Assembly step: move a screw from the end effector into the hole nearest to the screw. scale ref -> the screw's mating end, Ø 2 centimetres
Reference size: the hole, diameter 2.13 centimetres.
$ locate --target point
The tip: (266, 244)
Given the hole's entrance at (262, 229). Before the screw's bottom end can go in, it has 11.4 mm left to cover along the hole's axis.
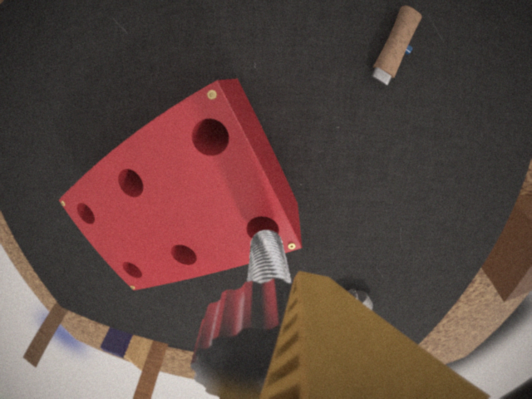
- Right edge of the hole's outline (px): (279, 231)
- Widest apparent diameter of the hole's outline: 33 px
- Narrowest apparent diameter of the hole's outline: 26 px
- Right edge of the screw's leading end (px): (281, 245)
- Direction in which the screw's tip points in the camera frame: [-0.03, -0.26, 0.97]
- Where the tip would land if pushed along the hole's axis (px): (267, 232)
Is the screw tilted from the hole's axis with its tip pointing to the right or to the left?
Left
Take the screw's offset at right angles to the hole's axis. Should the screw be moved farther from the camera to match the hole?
No
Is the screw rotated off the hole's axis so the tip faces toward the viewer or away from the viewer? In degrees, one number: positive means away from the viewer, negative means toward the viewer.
15
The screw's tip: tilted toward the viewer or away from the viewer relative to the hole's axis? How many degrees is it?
15 degrees away
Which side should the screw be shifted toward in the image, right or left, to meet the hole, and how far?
Left, 3 mm
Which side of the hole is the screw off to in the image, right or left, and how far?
Right, 3 mm
